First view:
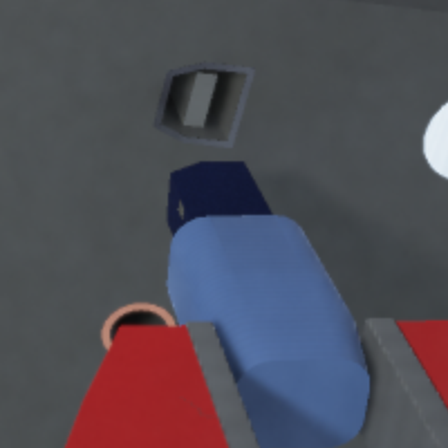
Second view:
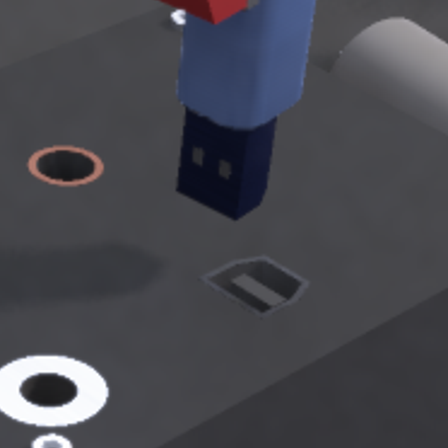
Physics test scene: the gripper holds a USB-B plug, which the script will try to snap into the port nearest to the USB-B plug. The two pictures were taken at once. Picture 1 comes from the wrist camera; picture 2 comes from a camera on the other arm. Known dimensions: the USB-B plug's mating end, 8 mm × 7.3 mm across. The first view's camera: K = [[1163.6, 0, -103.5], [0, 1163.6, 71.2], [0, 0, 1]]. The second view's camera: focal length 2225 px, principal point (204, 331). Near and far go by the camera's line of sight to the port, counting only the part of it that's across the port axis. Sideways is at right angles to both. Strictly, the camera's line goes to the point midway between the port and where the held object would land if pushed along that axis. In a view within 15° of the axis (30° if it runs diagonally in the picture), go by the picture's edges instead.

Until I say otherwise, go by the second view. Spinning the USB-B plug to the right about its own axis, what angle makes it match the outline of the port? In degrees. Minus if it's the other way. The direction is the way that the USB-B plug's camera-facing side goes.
-8
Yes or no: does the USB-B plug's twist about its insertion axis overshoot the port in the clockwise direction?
No
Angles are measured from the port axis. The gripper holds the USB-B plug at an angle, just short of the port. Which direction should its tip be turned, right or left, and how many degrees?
Right, 2 degrees
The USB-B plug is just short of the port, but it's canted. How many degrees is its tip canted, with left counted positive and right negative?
+2°
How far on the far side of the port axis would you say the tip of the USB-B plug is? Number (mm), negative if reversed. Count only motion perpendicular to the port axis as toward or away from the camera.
4.2
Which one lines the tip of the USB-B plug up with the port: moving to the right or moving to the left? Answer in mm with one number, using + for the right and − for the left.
4.5
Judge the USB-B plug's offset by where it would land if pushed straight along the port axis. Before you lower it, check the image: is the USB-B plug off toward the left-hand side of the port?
Yes
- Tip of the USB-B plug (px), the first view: (203, 194)
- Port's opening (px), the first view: (201, 103)
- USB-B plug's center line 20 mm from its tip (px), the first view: (257, 312)
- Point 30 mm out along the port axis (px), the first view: (282, 276)
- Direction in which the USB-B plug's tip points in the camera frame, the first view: [0.00, -0.42, 0.91]
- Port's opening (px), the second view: (258, 283)
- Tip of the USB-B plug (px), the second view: (225, 194)
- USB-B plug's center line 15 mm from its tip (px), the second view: (241, 73)
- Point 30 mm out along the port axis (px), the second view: (285, 34)
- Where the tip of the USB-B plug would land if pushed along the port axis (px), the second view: (219, 258)
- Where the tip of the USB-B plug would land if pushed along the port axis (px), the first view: (186, 153)
